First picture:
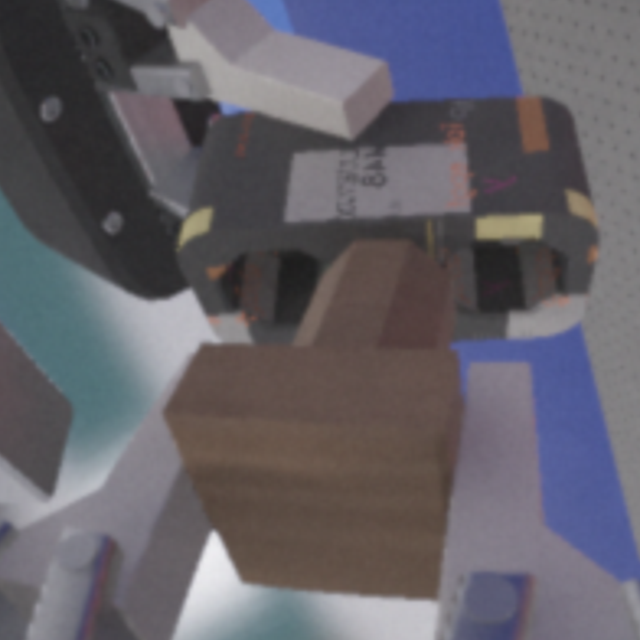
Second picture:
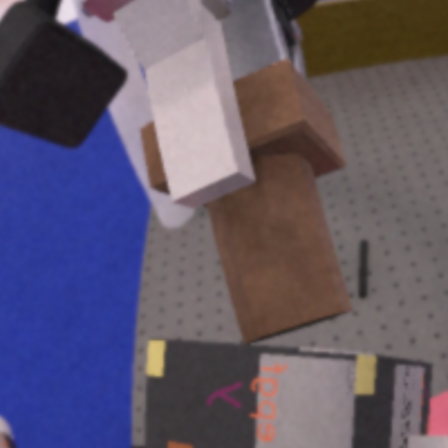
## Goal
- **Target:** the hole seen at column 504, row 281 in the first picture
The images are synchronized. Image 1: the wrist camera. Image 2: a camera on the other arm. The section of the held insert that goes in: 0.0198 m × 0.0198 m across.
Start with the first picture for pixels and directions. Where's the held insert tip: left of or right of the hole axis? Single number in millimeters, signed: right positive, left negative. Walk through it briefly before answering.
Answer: Leading end at (390,296), hole at (504,281)
Gap along the axis ≈ 4.6 mm
Pushed straight in, it lands at (390,272)
Its miss has a component of 113.9 px left
Scale that way ≈ 6.27 px/mm
Offset = 113.9 / 6.27 = 18.2 mm
Answer: -18.2
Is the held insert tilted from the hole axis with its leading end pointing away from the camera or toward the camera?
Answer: Away
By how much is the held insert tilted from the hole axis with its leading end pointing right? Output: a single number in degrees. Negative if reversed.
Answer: +9
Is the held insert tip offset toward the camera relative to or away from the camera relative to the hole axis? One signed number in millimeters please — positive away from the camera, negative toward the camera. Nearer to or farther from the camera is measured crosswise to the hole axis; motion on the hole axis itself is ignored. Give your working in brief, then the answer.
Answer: The first picture: leading end at (390,296), hole at (504,281)
The second picture: leading end at (298,327), hole at (346,356)
Let g be the gap along the axis, d the offset away from the first picture's camera, and s the offset to the right in the first picture
s ≈ -18.2 mm
In the first picture it looks 0.3 mm out along the axis: 0.81 g + 0.59 d + 0.05 s = 0.3
In the second picture it looks -9.3 mm across the axis (right is positive): 0.96 d + 0.29 s = -9.3
Solving: g = 4.5 mm, d = -4.2 mm
Answer: -4.2
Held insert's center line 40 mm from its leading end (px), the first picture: (329,498)
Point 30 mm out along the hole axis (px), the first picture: (525,451)
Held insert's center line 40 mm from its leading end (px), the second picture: (246,133)
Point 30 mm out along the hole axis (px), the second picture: (358,222)
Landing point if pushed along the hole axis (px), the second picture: (296,352)
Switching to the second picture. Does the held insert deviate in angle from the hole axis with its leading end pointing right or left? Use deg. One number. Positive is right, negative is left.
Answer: +22
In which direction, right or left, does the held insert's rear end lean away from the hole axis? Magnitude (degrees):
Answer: Left, 22°
